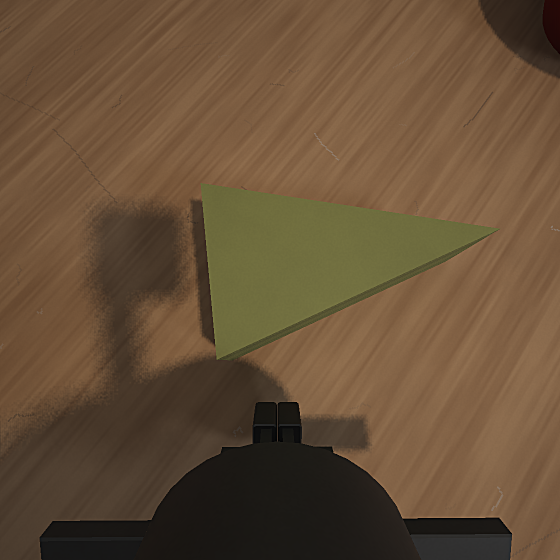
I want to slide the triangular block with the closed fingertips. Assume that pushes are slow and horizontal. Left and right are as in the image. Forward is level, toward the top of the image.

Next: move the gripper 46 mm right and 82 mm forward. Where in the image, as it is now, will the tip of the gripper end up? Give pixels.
[375, 241]

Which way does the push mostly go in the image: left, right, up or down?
up

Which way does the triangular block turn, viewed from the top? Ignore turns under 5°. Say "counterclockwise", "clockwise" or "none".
counterclockwise

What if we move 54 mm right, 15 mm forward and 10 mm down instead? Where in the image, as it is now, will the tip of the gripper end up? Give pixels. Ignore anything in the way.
[399, 391]

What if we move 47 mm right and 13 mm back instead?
[394, 466]

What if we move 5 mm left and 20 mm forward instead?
[265, 380]
